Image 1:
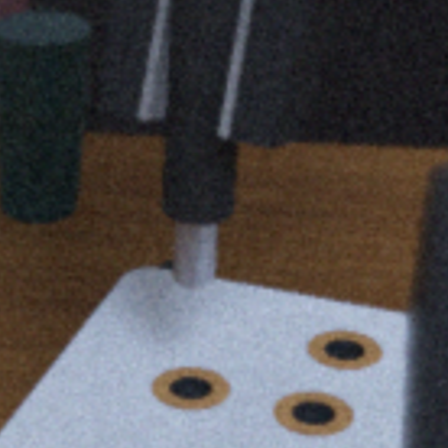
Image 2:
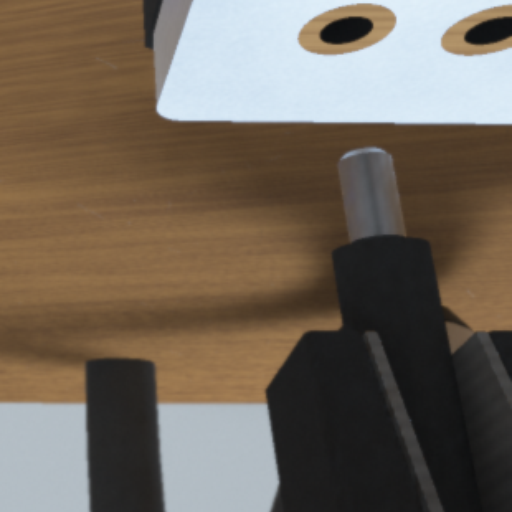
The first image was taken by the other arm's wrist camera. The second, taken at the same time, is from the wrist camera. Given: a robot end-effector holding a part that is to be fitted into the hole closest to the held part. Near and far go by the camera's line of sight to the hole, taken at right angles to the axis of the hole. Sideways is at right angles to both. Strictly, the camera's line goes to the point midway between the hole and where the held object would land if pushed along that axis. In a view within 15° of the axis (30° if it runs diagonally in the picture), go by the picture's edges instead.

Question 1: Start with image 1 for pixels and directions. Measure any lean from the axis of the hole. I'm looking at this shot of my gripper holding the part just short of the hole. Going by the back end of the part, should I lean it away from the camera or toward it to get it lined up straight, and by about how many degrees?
Away from the camera, 3°
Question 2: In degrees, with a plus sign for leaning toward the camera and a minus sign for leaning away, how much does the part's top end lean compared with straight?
+3°
